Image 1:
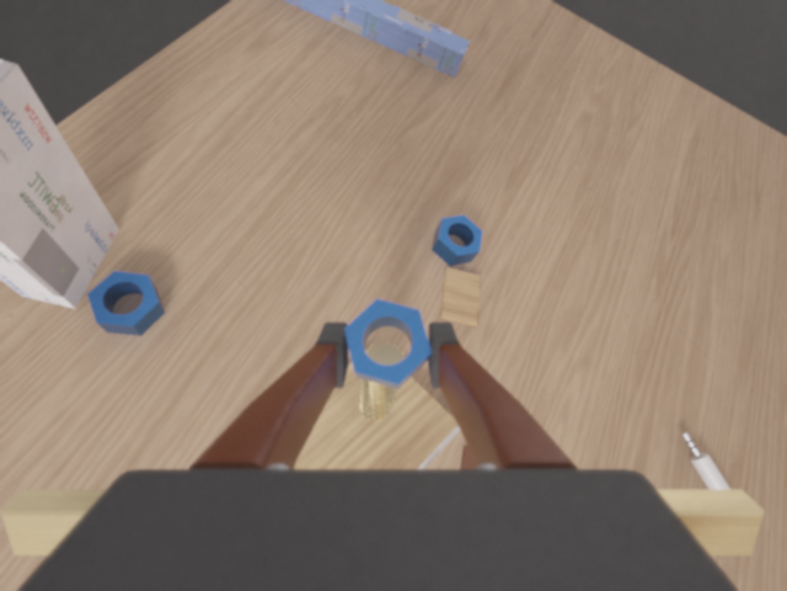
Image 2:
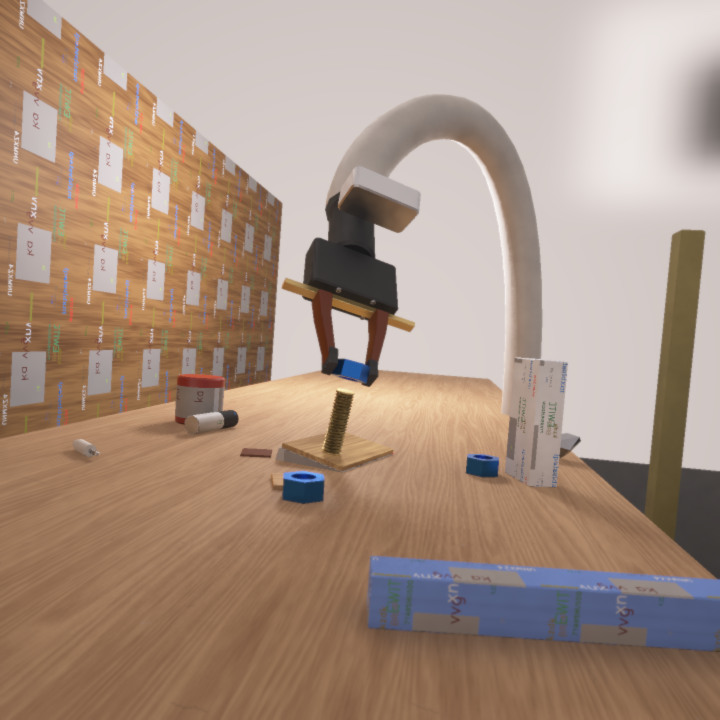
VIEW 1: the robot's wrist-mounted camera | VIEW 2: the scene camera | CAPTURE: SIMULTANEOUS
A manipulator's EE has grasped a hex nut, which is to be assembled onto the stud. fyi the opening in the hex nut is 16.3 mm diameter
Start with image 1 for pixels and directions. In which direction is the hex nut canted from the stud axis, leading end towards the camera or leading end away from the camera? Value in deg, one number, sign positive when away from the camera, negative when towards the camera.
14
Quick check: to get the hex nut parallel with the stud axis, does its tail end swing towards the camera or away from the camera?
away
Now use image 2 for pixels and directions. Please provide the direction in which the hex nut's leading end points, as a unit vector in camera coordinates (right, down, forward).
[-0.25, 0.96, -0.12]
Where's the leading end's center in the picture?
(348, 378)
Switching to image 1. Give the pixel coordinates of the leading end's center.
(388, 348)
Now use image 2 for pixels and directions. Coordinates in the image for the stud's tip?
(345, 391)
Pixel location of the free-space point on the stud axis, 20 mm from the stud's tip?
(351, 367)
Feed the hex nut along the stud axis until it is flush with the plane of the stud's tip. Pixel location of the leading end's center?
(345, 391)
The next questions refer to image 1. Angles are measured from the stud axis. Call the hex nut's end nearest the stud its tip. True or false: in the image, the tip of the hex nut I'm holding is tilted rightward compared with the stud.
True
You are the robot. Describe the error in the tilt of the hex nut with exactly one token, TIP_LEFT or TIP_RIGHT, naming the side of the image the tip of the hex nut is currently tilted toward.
TIP_RIGHT
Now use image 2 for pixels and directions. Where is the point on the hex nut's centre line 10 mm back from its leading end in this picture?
(351, 367)
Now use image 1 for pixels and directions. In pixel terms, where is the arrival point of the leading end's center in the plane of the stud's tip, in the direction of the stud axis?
(385, 360)
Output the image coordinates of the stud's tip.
(385, 360)
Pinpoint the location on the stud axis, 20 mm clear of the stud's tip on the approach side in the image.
(390, 336)
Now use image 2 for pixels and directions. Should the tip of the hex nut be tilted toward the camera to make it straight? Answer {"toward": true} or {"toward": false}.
{"toward": false}
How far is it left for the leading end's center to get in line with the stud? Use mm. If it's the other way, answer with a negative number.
0.0
